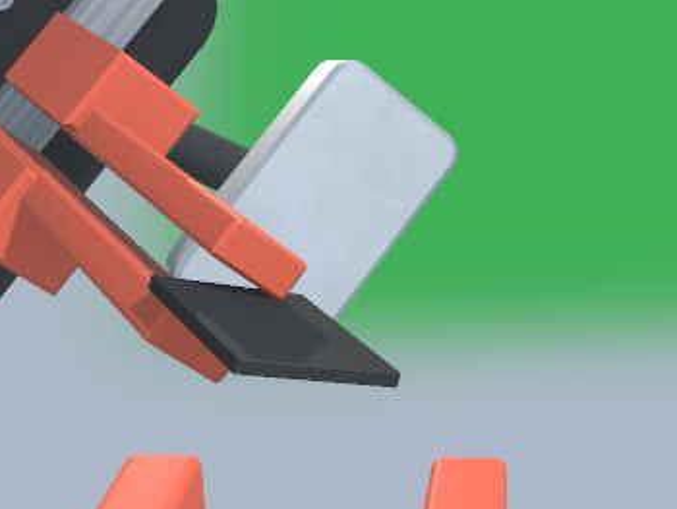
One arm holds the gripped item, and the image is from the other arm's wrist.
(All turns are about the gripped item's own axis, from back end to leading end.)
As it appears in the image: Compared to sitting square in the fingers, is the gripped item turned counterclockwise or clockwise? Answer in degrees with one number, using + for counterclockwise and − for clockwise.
24

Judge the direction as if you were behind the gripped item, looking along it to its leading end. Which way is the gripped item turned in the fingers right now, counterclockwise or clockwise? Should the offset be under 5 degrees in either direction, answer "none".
Clockwise

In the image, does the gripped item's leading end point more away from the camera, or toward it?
Toward
